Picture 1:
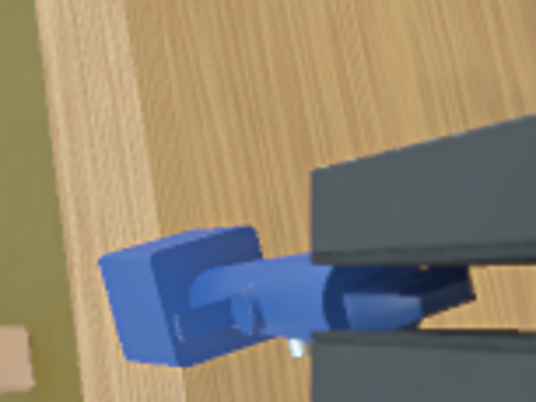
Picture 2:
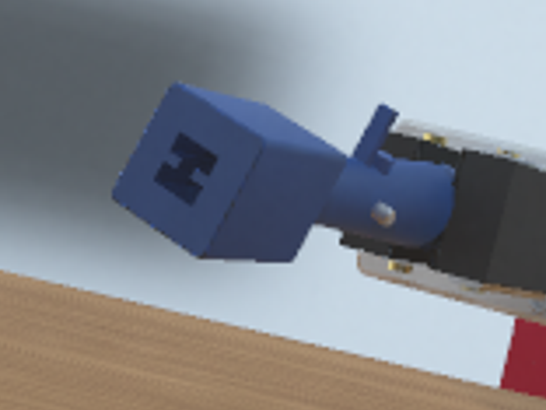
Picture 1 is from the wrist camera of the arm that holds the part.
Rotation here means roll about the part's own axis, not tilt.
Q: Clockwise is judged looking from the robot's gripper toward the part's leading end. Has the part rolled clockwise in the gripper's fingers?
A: No
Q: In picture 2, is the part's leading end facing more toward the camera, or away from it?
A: Toward
